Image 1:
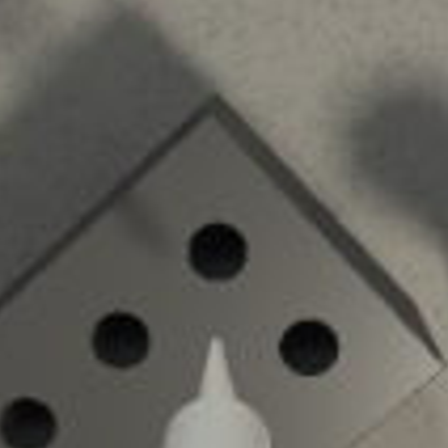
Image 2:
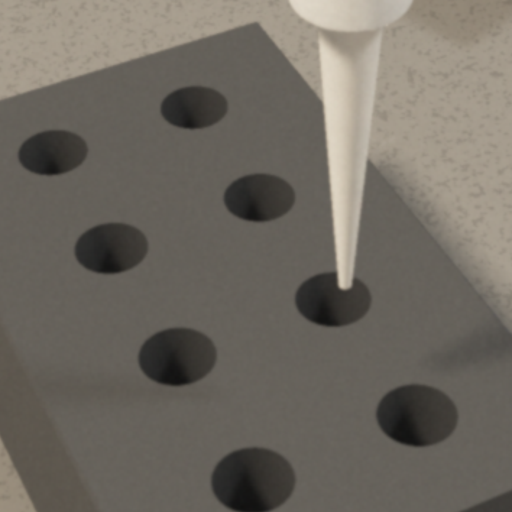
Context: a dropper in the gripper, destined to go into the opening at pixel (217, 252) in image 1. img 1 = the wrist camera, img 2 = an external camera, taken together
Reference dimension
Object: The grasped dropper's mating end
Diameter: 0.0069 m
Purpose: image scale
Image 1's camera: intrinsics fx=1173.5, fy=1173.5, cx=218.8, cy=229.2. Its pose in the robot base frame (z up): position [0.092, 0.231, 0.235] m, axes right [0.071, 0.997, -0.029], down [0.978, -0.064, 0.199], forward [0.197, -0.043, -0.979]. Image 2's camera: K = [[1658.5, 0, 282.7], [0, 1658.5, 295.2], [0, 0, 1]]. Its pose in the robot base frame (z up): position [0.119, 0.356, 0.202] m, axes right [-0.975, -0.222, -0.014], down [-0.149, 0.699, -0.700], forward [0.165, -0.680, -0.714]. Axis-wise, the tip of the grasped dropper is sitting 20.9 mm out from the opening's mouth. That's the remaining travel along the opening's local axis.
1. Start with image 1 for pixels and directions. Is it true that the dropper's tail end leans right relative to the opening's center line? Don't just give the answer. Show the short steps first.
Tip at (216, 343)
30 mm back along its center line: (216, 410)
If it were straight, that would be at (208, 412)
The difference has a component of 8.0 px right
At about 7.87 px/mm, that's 8.0 / 7.87 = 1.0 mm
Its tail end leans asin(1.0 / 30) = 2° that way, so its tip points left
=> yes

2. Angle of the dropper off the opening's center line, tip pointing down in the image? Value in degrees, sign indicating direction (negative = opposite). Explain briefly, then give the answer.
Tip at (216, 343)
30 mm back along its center line: (216, 410)
If it were straight, that would be at (208, 412)
The difference has a component of 2.2 px up in the image
At about 7.47 px/mm, that's 2.2 / 7.47 = 0.3 mm
Its tail end leans asin(0.3 / 30) = 1° that way, so its tip points down in the image
=> 1

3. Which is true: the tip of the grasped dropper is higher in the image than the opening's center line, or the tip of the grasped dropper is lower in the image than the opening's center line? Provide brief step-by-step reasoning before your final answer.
Tip at (216, 343), opening at (217, 252)
Gap along the axis ≈ 20.9 mm
Pushed straight in, it lands at (220, 306)
Its miss has a component of 54.7 px down in the image
Scale that way ≈ 5.76 px/mm
Offset = 54.7 / 5.76 = 9.5 mm
=> lower
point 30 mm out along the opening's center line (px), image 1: (211, 298)
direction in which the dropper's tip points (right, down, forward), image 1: [0.00, -0.19, 0.98]
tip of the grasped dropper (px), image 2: (345, 284)
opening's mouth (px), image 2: (417, 414)
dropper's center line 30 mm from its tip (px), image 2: (348, 88)
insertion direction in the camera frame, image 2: [0.01, 0.70, 0.71]
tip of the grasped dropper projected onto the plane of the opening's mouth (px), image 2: (343, 401)

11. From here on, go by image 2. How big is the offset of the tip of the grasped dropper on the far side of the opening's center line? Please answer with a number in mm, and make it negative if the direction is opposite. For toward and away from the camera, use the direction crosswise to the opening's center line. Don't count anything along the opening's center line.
1.7

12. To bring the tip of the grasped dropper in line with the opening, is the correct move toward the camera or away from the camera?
toward
